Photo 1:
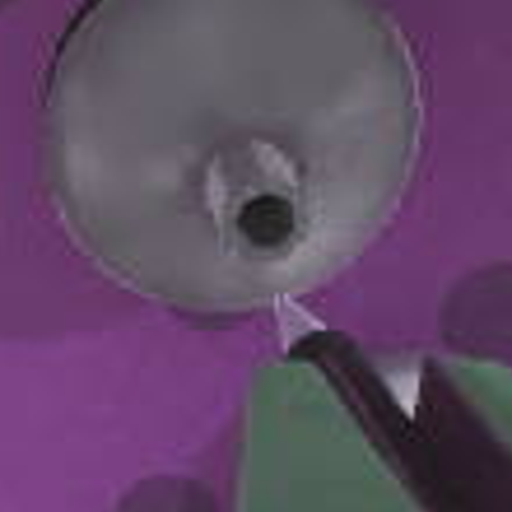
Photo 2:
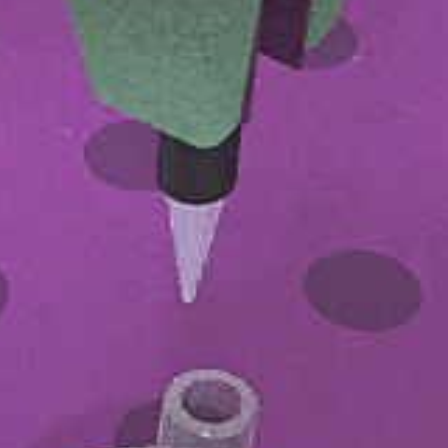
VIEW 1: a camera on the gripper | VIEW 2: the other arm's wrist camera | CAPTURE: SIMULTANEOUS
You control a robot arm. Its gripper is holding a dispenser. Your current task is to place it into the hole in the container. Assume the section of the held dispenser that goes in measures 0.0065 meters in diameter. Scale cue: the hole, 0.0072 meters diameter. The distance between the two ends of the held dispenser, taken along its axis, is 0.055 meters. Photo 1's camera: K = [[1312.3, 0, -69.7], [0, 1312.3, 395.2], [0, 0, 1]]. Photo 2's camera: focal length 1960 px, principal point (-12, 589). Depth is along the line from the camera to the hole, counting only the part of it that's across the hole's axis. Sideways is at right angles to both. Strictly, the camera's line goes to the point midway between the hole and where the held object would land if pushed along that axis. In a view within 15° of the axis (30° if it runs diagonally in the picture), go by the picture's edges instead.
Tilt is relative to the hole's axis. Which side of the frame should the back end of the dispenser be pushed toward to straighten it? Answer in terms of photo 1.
Left
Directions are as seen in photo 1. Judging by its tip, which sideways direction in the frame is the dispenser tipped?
Left
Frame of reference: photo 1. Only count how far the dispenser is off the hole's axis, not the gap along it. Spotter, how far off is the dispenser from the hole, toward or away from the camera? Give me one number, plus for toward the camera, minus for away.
-4 mm
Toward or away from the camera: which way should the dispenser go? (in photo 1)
Toward the camera
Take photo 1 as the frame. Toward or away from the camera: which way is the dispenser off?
Away from the camera
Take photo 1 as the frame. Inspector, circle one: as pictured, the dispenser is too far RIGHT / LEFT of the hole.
Left
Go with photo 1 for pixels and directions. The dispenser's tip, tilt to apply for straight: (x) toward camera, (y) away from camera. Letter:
y
